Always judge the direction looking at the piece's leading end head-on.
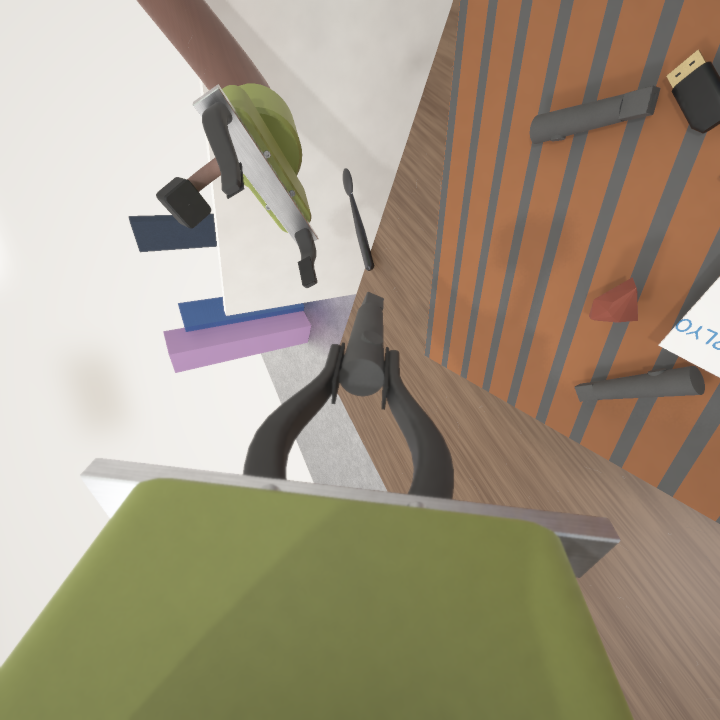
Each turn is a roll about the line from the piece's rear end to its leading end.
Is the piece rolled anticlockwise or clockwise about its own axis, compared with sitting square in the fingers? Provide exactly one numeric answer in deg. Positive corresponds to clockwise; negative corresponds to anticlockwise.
-18

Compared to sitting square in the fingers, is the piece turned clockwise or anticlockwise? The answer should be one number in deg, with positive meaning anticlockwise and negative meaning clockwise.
18
